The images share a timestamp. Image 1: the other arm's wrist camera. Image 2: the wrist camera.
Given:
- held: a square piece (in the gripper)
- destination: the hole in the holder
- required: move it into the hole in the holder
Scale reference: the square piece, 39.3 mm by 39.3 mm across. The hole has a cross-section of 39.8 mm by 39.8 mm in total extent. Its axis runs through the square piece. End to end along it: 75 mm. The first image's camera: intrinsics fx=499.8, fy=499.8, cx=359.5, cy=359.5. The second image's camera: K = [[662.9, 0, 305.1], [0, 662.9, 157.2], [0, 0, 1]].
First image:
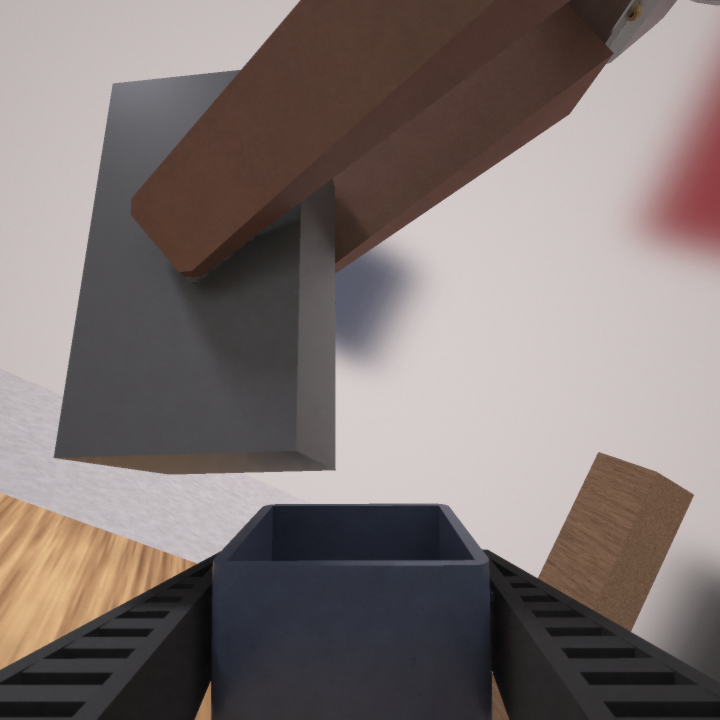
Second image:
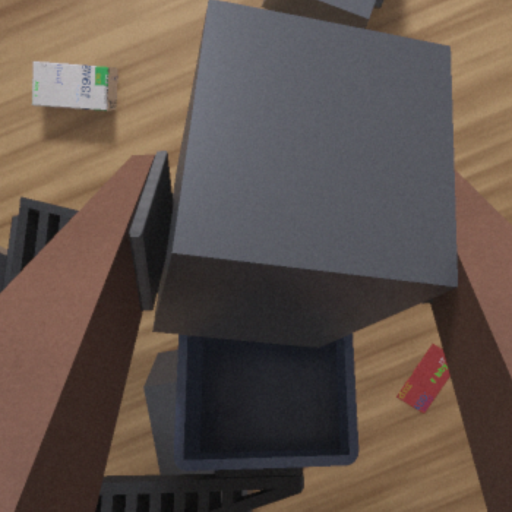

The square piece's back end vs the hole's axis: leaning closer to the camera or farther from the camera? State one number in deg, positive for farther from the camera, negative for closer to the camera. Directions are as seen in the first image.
+12.7
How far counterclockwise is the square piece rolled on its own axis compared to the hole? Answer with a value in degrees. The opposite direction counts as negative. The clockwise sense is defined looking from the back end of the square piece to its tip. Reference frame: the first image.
-5.4
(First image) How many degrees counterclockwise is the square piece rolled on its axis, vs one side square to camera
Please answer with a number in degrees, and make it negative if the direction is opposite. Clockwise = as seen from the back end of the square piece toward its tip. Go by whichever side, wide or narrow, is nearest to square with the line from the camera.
-21.5
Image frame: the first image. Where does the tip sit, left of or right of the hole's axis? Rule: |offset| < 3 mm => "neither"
Left
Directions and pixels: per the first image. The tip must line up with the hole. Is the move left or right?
Right
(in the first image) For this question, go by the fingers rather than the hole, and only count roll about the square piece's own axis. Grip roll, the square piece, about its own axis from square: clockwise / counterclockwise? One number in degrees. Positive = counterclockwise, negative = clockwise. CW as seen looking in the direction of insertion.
-5.3
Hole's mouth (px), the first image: (353, 527)
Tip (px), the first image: (219, 465)
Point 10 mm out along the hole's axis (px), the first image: (353, 476)
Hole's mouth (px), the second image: (266, 370)
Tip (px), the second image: (245, 258)
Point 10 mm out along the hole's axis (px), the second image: (264, 367)
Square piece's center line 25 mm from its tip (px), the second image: (264, 230)
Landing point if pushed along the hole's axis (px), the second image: (248, 269)
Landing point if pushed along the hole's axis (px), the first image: (218, 534)
